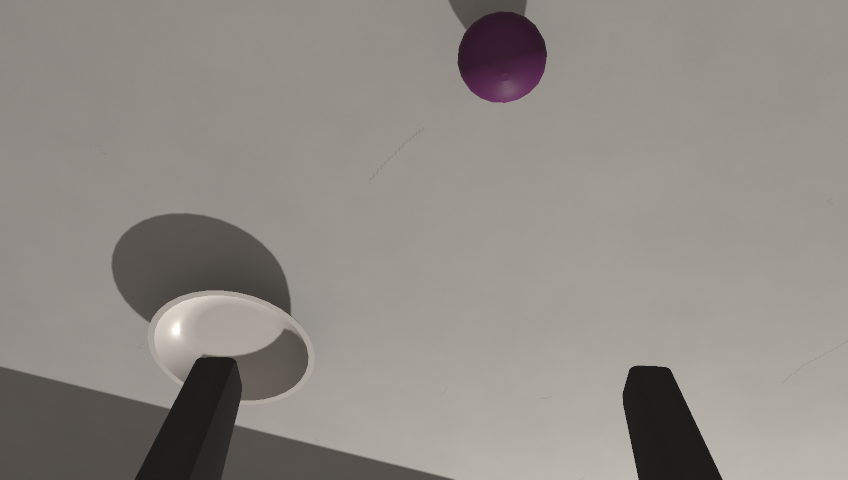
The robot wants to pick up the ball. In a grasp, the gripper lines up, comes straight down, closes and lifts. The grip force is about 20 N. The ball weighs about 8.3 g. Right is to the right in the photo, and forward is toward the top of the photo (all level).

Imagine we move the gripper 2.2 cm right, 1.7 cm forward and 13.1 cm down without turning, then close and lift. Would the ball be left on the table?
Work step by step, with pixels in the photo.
Open fingertips: (395, 22) and (619, 25)
Their height above the table: 2.1 cm
Way in: clear.
The fingers overlap it by 0.6 cm from their tips.
They meet a corner or a slope.
That's too steep for friction to hold.
Answer: Yes.

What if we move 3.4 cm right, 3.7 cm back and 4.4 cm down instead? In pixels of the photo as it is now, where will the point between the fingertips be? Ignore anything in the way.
(561, 344)

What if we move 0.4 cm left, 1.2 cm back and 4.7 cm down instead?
(416, 263)
